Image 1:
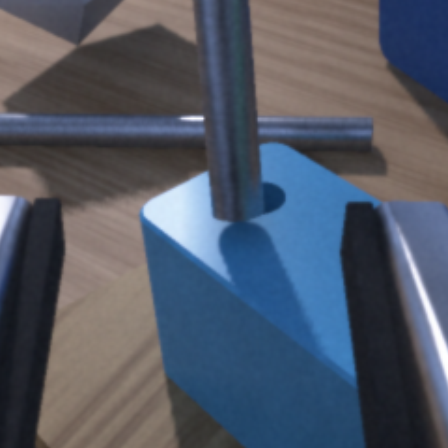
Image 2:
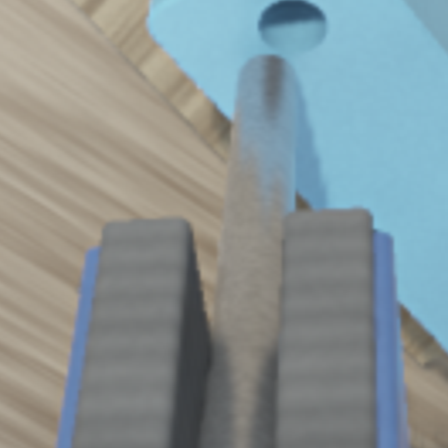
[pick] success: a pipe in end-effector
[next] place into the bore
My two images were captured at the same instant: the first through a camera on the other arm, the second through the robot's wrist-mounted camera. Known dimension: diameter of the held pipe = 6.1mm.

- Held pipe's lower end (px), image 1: (238, 212)
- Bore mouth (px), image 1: (257, 198)
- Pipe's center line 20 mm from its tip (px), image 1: (224, 41)
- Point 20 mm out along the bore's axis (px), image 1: (246, 51)
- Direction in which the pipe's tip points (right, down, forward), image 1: [0.09, 0.93, 0.35]
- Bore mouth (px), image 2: (293, 26)
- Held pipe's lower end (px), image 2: (267, 82)
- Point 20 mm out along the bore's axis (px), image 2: (288, 163)
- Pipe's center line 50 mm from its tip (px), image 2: (250, 342)
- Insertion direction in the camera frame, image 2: [0.00, -0.60, 0.80]
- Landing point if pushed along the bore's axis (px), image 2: (267, 68)
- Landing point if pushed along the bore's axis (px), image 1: (239, 227)
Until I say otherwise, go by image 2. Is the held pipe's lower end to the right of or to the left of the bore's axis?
Left
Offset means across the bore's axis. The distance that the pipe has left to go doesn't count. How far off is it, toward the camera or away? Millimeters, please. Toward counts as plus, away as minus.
-6 mm
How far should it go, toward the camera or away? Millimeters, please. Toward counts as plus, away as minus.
+6 mm
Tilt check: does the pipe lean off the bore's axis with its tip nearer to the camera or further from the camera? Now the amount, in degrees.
Further, 17°
